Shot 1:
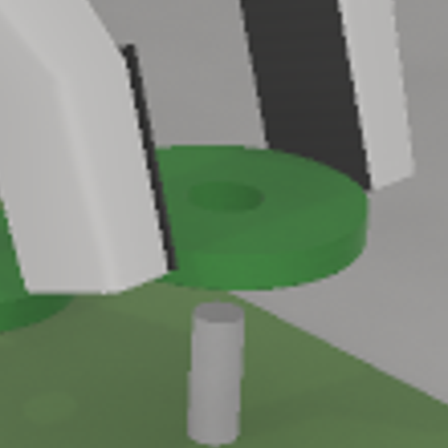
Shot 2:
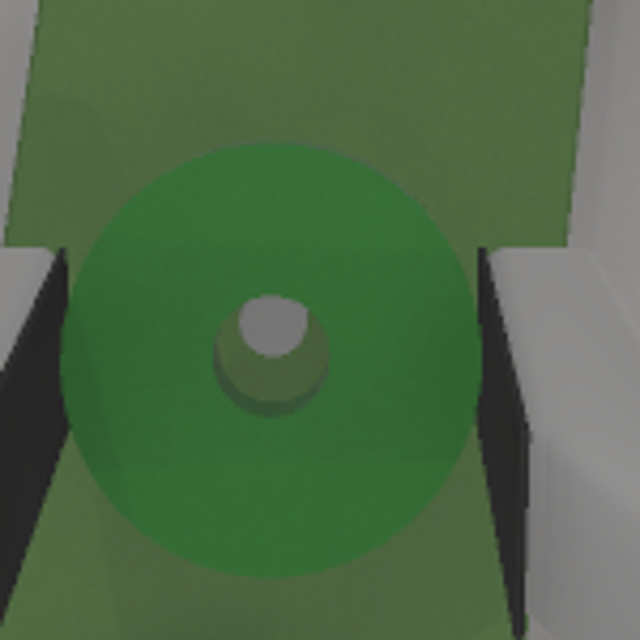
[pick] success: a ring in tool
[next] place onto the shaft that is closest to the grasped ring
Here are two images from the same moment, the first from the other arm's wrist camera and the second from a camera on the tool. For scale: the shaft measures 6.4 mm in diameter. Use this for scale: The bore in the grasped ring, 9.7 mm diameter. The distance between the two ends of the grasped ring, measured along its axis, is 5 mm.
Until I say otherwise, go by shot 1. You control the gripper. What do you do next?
It's lined up and straight, so slide it straight on.
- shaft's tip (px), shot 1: (219, 312)
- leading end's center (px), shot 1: (222, 232)
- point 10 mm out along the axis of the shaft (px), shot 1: (223, 238)
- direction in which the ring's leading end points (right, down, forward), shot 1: [-0.06, 0.93, 0.37]
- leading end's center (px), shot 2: (274, 343)
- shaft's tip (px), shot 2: (273, 321)
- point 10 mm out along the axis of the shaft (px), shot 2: (267, 345)
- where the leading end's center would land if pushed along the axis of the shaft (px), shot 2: (280, 317)
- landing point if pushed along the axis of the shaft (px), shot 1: (218, 315)

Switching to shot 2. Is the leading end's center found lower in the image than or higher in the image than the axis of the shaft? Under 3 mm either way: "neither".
neither

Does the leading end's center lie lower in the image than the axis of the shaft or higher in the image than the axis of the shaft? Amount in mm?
0 mm
